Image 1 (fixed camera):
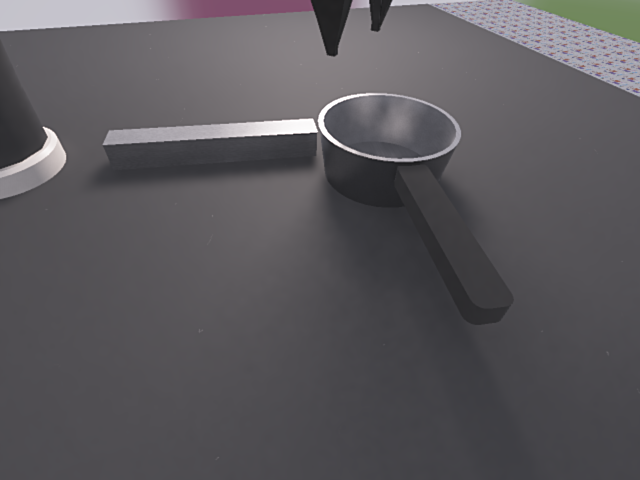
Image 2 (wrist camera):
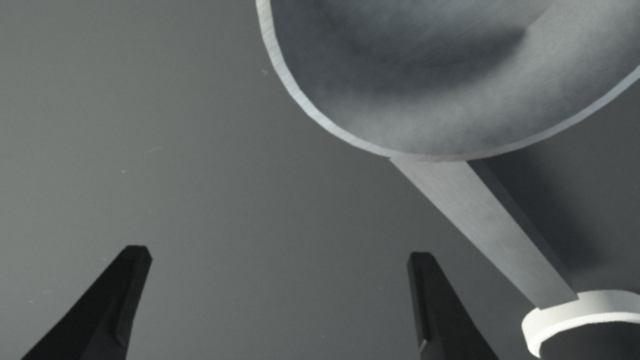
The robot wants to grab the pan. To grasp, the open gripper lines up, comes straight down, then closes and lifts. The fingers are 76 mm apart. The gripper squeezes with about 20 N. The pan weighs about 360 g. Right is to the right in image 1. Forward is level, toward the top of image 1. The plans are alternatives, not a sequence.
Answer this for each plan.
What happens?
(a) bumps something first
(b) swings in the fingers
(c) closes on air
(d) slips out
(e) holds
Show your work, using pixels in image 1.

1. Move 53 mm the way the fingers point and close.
Open fingertips: (330, 116) and (367, 88)
Their height above the table: 31 mm
Way in: a finger hits the pan at (334, 101).
Answer: a

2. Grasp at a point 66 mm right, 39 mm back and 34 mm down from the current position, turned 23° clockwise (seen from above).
Open fingertips: (399, 112) and (459, 92)
Their height above the table: 49 mm
Way in: clear.
Between the pads: nothing. They close 3 mm short of it.
Answer: c
